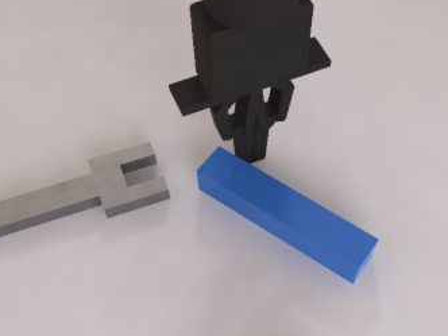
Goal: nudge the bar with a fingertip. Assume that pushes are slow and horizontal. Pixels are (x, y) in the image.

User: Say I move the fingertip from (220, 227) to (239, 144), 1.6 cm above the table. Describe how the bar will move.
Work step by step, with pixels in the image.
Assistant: In the image, it goes mostly up.
The center of mass is at (284, 213).
The push's line passes left of the center of mass.
Pushing up, left of the center of mass, turns it clockwise.
Answer: It slides, and turns clockwise by about 30° (seen from above).
